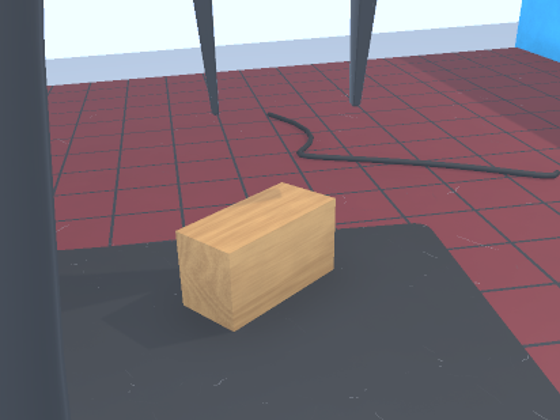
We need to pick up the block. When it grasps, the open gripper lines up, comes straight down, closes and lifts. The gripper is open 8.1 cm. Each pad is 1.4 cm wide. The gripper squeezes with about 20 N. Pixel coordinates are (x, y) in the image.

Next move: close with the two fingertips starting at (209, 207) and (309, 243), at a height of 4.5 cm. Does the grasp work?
Yes
